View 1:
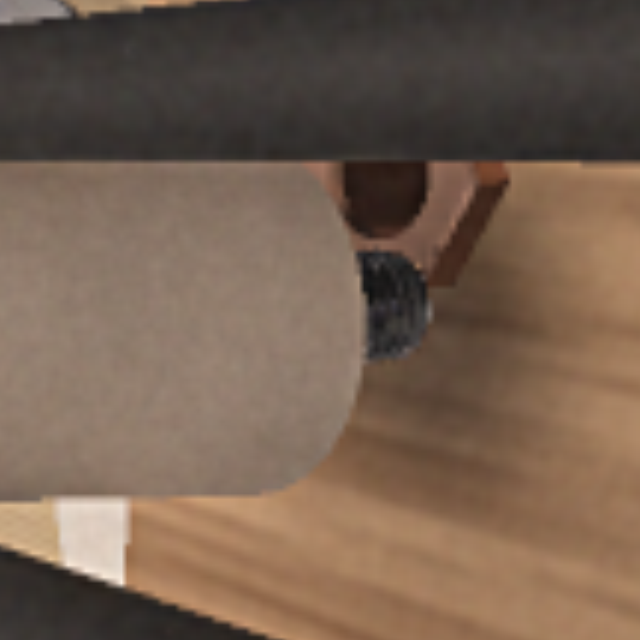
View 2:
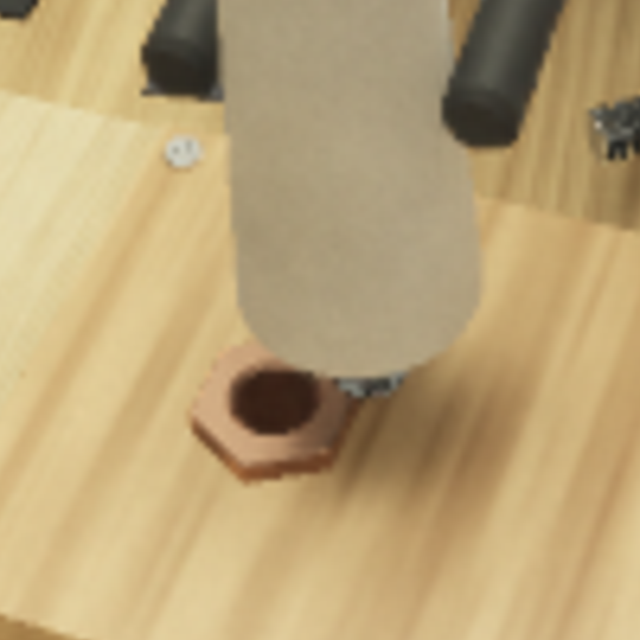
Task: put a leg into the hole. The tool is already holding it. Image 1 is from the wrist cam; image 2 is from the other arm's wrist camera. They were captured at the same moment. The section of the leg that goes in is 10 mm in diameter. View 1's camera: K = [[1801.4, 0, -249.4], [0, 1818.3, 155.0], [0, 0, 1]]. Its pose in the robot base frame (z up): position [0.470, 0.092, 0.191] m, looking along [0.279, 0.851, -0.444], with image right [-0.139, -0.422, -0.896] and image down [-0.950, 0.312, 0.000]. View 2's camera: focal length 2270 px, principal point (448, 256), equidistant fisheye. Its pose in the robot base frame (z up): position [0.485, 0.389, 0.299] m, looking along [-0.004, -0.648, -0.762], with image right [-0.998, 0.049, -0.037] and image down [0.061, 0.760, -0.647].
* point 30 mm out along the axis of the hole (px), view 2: (250, 247)
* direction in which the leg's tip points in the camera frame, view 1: [0.90, 0.00, 0.44]
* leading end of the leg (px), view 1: (391, 304)
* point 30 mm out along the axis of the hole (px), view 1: (117, 172)
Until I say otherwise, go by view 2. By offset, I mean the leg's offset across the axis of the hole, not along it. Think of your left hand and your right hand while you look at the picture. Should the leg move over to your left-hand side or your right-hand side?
It should move over to the left-hand side.
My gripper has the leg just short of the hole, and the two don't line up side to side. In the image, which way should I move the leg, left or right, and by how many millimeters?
Left, 12.7 mm
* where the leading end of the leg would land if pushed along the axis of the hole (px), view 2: (371, 385)
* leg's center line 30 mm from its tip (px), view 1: (123, 317)
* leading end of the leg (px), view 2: (369, 371)
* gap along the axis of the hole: 3.2 mm
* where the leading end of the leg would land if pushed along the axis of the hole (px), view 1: (417, 302)
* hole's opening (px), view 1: (377, 171)
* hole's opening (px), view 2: (273, 397)
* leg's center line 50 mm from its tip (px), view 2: (341, 100)
